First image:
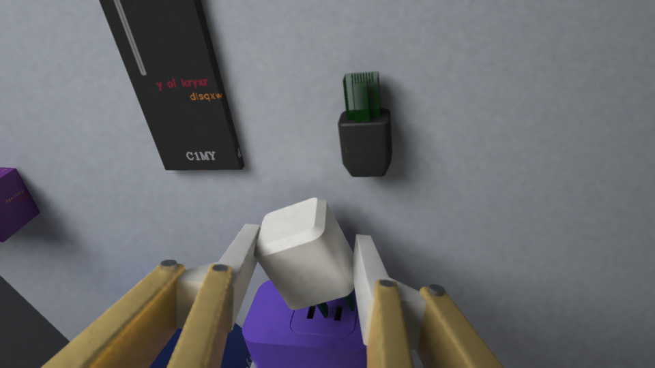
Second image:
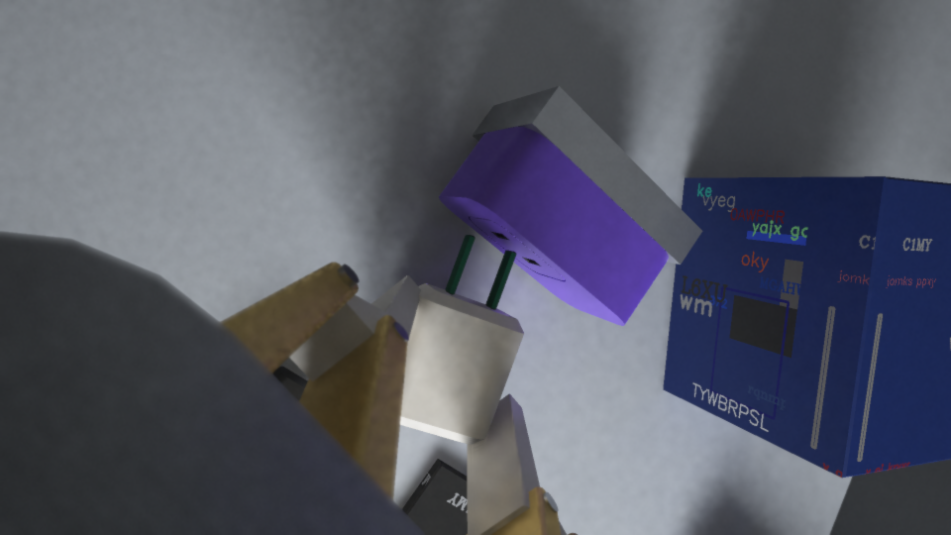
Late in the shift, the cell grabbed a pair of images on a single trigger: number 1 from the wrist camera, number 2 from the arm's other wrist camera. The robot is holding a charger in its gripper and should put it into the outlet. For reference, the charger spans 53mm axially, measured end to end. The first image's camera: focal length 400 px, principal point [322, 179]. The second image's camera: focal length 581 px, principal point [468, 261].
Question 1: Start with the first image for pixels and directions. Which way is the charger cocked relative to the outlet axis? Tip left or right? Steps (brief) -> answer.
Tip at [339, 309]
50 mm back along its center line: [290, 226]
If it were straight, that would be at [324, 221]
The difference has a component of 34.6 px left
At about 2.6 px/mm, that's 34.6 / 2.6 = 13.3 mm
Its tail end leans asin(13.3 / 50) = 15° that way, so its tip points right
Answer: Right

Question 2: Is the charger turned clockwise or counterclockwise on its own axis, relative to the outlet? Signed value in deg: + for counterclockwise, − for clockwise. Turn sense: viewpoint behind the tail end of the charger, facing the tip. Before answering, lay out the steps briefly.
Across its tip, its midline runs from [325, 313] to [354, 305]
Matched to the outlet, that would run from [325, 311] to [354, 307]
So it's rolled about 9° counterclockwise
Answer: 9

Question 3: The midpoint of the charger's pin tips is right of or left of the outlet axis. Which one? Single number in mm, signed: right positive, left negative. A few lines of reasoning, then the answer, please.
Tip at [339, 309], outlet at [324, 312]
Gap along the axis ≈ 3.4 mm
Pushed straight in, it lands at [340, 314]
Its miss has a component of 15.3 px right
Scale that way ≈ 2.21 px/mm
Offset = 15.3 / 2.21 = 6.9 mm
Answer: 6.9

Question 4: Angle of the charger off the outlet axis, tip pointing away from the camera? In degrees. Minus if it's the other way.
-5

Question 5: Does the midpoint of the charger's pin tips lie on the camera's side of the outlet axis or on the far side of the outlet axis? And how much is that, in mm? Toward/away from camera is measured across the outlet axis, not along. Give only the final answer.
Camera's side, 2.8 mm

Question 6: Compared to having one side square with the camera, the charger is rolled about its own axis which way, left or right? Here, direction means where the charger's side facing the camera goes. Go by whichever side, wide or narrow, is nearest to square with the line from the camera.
Left
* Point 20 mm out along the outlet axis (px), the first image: [318, 281]
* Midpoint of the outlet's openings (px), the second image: [515, 248]
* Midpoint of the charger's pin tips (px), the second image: [491, 243]
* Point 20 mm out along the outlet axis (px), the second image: [475, 305]
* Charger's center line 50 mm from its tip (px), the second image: [429, 411]
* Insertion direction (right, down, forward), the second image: [0.58, -0.81, 0.11]
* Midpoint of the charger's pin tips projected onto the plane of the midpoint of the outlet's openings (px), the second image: [498, 233]

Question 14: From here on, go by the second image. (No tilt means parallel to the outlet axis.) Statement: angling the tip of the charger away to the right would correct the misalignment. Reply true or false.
true

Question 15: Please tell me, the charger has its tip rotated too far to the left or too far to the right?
Too far to the left.
